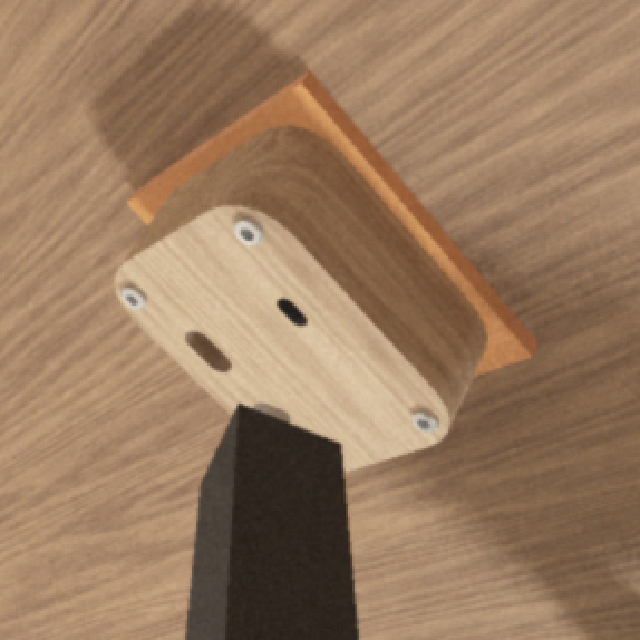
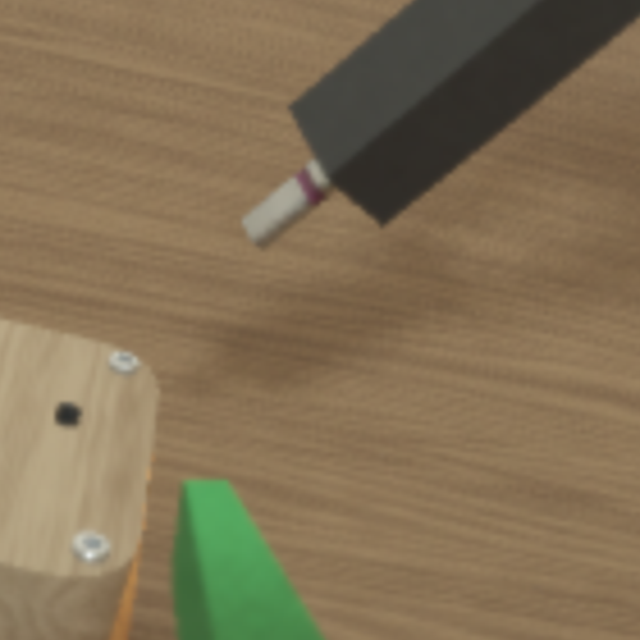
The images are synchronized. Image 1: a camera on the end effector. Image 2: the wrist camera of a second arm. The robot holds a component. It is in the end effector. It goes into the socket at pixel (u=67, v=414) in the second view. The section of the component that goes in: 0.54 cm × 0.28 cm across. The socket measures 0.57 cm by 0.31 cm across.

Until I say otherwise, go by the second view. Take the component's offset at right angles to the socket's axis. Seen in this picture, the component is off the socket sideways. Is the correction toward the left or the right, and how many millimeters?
Toward the left, 16.6 mm
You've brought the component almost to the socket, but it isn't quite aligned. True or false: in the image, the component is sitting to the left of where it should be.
False
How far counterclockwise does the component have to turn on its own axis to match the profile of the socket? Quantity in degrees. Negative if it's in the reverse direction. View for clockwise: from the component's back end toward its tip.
-24.9
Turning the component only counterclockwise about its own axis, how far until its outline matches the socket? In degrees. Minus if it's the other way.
-24.9
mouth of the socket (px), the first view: (292, 312)
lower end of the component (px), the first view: (270, 415)
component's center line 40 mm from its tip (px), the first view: (269, 586)
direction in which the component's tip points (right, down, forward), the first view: [0.01, -0.57, 0.82]
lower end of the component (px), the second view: (252, 234)
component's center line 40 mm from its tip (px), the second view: (508, 22)
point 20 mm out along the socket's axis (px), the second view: (99, 281)
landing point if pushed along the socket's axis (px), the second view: (195, 433)
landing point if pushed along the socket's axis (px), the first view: (355, 264)
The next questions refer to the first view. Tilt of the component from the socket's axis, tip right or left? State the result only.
left
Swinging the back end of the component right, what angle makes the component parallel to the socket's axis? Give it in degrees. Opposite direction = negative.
-12.1
